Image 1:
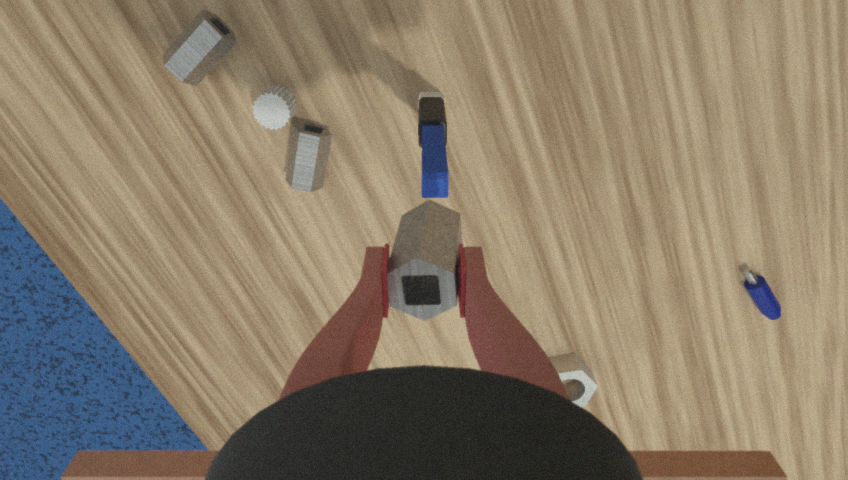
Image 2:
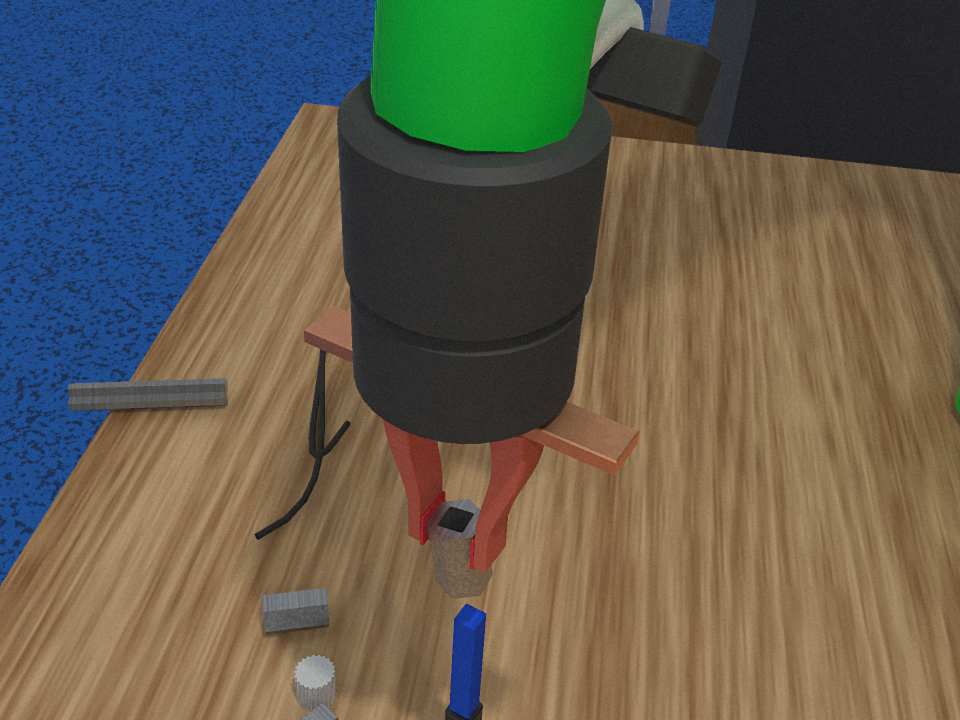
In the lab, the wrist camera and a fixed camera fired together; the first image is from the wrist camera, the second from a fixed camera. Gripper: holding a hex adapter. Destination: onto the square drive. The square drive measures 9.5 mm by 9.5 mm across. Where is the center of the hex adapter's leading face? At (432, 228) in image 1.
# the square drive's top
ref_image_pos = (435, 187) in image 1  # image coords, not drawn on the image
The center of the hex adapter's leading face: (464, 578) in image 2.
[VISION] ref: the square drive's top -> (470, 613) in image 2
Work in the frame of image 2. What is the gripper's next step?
Swing the hex adapter's back end 7.5° right, pivoting on its leading end. Turn it 5.1° clockwise, as seen from its back end. Move the hex adapter 3.0 mm right and 3.1 mm to the far side. Then slide it straight on.
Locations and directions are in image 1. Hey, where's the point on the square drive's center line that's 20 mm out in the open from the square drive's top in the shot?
(436, 210)
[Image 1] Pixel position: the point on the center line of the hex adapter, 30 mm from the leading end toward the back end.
(422, 285)
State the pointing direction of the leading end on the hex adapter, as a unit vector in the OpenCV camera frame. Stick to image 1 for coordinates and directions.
[0.11, -0.53, 0.84]
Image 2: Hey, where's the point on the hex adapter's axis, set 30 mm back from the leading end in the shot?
(456, 523)
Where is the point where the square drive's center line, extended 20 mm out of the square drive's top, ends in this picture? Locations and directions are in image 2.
(472, 579)
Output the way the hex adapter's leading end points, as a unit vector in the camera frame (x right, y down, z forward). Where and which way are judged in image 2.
[0.09, 0.77, 0.64]
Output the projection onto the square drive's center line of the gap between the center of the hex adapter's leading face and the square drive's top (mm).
24.2 mm
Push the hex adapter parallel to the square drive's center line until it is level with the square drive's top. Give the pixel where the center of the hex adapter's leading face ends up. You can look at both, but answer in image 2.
(462, 619)
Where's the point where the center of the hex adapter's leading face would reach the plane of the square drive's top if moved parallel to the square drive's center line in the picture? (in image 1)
(431, 198)
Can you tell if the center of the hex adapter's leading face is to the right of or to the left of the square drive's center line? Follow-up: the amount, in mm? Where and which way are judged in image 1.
Left, 1.4 mm
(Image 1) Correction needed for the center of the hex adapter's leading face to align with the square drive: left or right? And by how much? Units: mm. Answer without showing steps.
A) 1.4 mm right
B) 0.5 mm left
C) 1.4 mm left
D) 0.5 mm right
A
